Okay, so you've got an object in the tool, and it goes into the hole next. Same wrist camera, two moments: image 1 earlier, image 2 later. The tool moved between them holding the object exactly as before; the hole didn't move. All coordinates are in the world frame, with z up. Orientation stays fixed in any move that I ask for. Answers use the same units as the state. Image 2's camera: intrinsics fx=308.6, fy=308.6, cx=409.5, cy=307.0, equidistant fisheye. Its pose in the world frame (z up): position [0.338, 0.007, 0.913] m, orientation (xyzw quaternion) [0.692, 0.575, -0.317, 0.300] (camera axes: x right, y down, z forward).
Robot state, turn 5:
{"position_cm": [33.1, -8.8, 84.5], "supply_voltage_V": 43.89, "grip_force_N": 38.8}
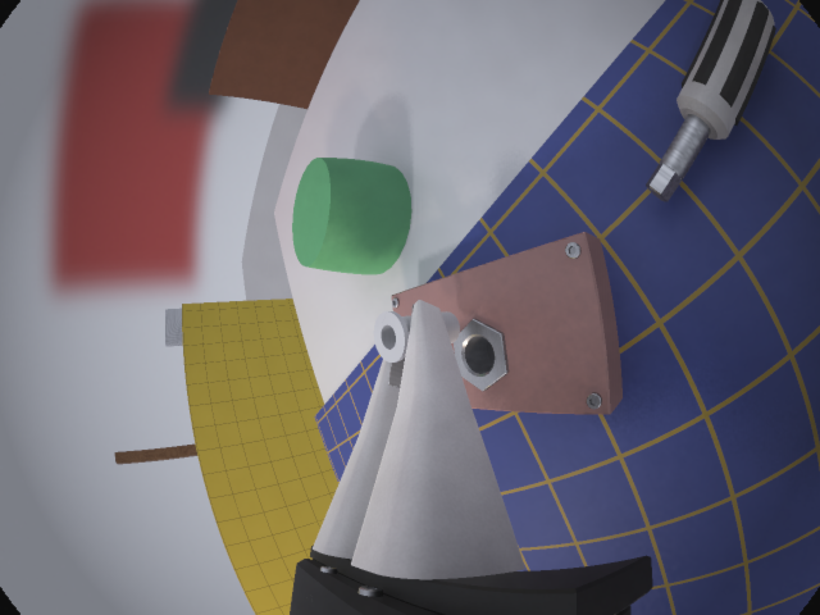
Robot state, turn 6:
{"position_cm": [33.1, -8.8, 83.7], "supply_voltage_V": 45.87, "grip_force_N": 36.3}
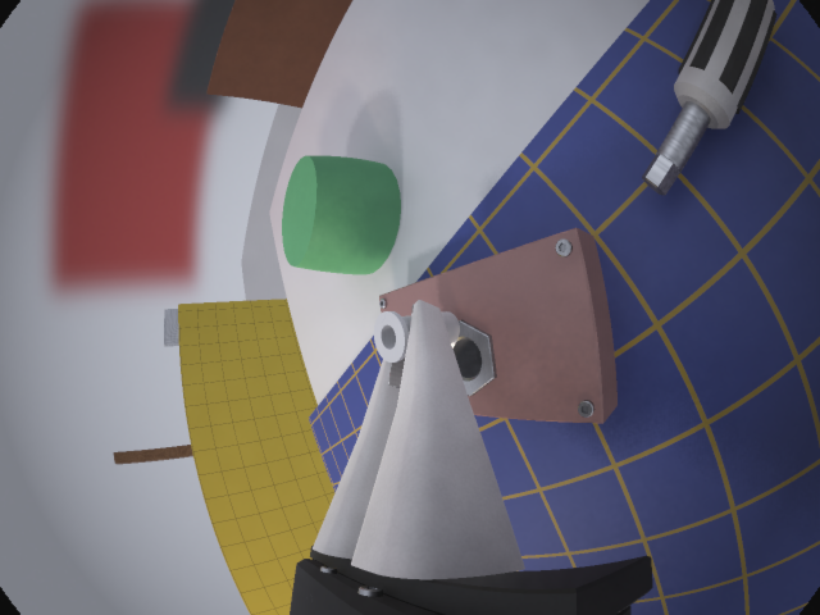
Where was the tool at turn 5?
[33.1, -8.8, 84.5]

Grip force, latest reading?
36.3 N

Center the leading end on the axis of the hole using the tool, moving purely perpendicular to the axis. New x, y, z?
[34.5, -8.1, 83.7]
